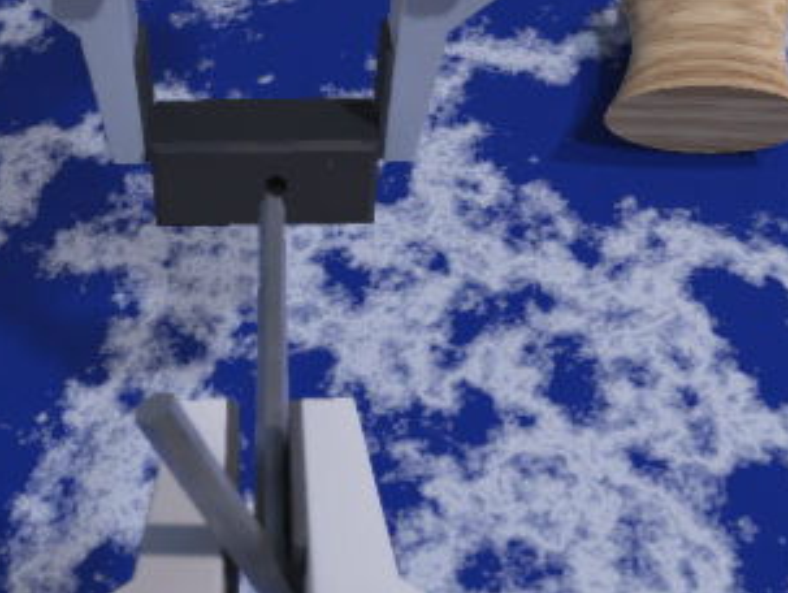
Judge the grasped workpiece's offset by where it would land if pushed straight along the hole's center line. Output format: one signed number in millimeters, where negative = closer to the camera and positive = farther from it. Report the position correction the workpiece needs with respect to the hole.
6.9
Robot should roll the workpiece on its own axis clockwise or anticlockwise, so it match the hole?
clockwise
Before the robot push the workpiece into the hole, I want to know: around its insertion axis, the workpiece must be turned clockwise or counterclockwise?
Clockwise
